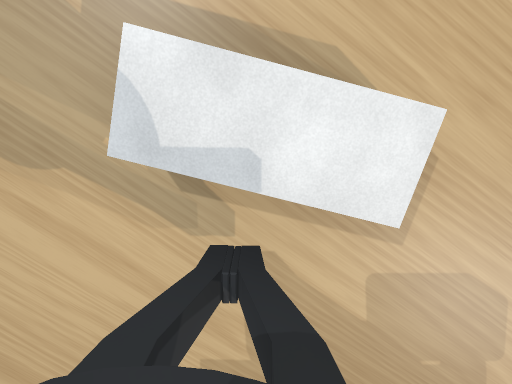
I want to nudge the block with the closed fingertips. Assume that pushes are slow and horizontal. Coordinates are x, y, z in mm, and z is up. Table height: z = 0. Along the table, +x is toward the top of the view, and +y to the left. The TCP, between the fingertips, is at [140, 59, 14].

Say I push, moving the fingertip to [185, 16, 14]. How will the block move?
It slides, and turns counterclockwise by about 30° (seen from above).
